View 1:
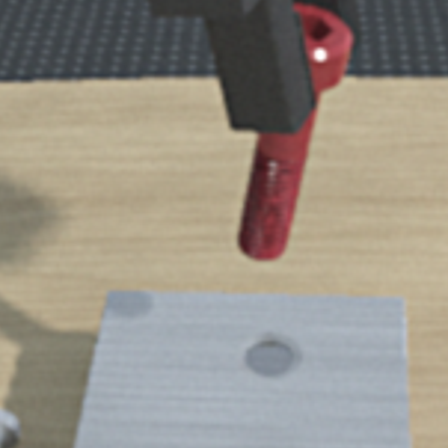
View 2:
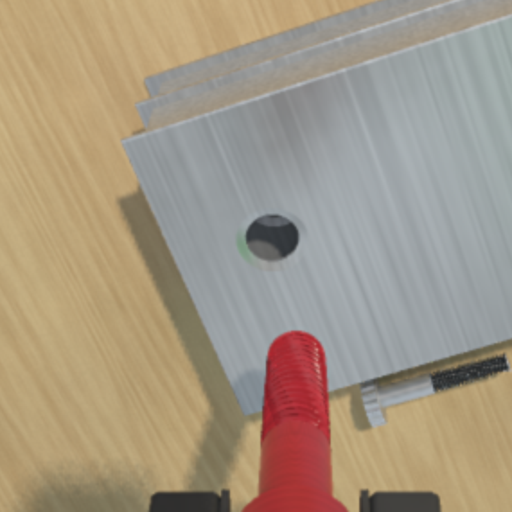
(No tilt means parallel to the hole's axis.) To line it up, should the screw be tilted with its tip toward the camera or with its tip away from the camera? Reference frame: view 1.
Tilt it 4° with its tip toward the camera.
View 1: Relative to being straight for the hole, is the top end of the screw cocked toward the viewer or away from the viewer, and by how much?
Toward the viewer, 4°
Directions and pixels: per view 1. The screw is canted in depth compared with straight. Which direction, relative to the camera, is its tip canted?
Away from the camera
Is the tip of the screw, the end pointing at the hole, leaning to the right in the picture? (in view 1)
No
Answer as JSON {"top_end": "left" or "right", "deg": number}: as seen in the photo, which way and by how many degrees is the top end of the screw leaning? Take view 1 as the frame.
{"top_end": "right", "deg": 10}
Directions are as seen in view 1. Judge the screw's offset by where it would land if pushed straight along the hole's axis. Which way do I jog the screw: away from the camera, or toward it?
away
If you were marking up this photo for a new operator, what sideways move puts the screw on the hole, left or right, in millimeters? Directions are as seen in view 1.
Right, 1.1 mm
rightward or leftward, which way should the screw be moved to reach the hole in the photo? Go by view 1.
rightward
